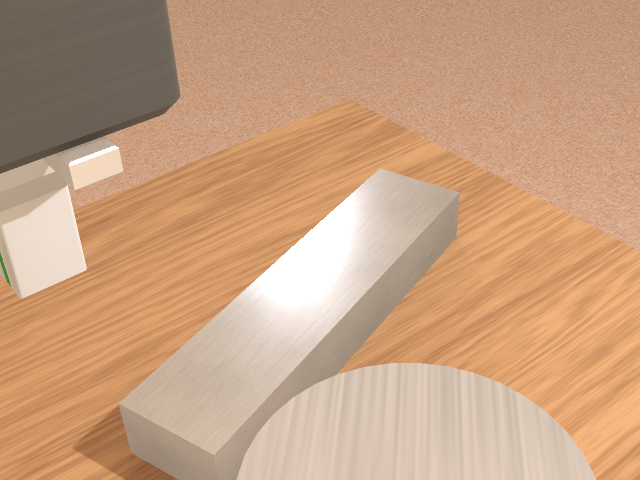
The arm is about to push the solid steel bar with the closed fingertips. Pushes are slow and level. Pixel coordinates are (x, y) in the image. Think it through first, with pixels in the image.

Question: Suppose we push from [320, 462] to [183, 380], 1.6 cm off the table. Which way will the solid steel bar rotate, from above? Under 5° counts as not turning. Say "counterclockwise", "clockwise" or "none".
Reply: Center of mass: [315, 306]
Looking along the push, its line passes 6.6 cm left of the center of mass.
Pushing on the left turns it clockwise.
Answer: clockwise
